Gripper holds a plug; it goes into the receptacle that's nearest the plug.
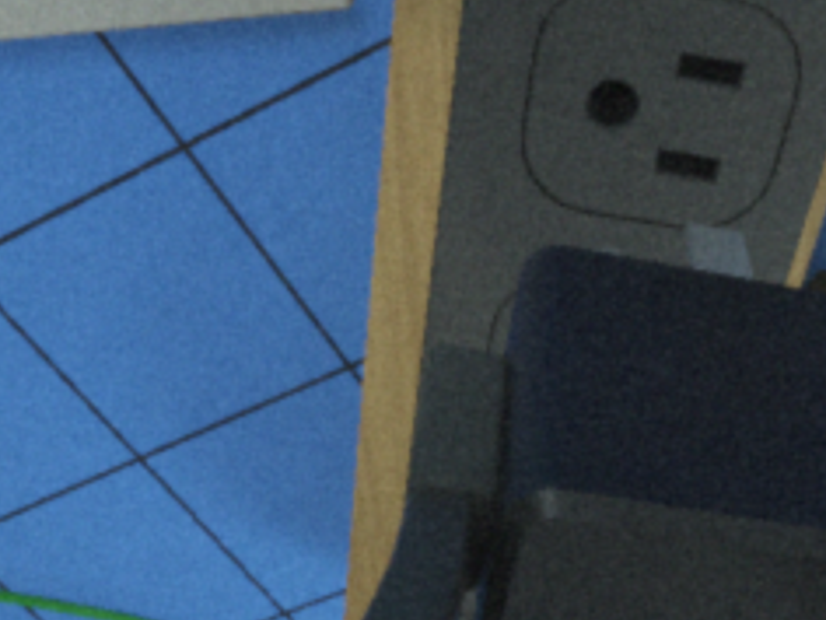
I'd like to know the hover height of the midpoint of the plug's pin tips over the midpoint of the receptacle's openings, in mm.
24.0 mm
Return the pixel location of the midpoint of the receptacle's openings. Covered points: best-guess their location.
(658, 112)
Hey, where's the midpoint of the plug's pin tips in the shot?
(655, 272)
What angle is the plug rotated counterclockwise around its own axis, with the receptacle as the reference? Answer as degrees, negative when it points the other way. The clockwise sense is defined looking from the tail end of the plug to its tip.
-1
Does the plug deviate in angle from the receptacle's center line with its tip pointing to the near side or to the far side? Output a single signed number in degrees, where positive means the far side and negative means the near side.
0
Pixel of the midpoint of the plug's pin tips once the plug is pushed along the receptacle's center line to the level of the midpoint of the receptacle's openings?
(646, 177)
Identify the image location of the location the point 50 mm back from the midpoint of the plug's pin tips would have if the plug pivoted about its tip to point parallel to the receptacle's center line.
(685, 582)
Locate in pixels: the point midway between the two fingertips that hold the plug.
(667, 432)
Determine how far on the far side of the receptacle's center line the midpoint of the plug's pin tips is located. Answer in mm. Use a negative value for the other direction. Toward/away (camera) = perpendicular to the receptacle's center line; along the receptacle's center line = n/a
8.5
